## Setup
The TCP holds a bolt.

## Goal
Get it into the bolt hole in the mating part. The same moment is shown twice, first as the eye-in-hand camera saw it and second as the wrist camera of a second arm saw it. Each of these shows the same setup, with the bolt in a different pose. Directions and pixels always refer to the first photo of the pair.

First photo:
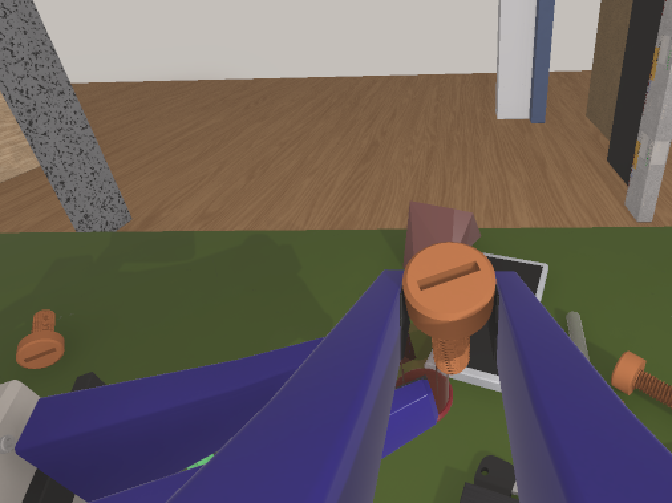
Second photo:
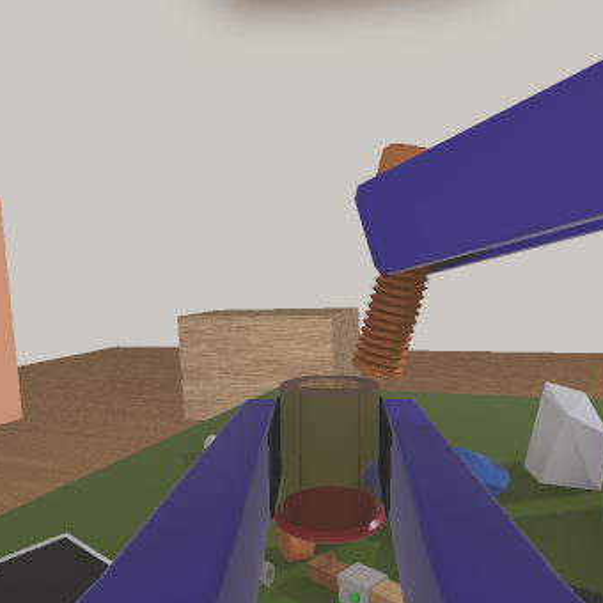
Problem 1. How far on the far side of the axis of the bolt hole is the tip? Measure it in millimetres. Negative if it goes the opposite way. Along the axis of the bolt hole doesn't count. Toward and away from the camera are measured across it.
-7.4
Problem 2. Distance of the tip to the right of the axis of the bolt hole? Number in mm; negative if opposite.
11.1
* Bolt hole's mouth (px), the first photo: (417, 344)
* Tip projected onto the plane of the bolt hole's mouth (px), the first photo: (451, 360)

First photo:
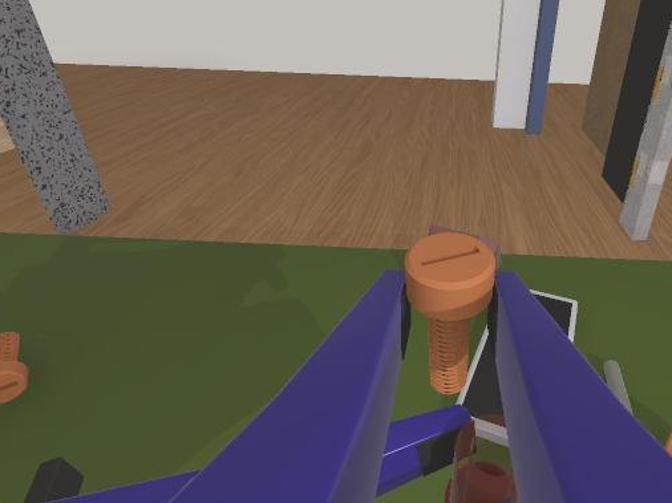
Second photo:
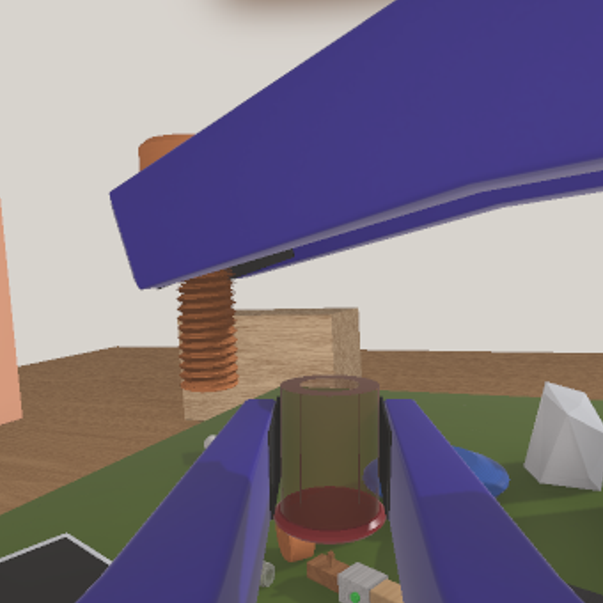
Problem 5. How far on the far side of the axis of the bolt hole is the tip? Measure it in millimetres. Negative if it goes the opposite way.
19.2
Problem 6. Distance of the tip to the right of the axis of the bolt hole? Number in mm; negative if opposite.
-15.6
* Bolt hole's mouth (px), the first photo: (494, 450)
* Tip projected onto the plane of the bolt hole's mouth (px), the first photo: (448, 379)
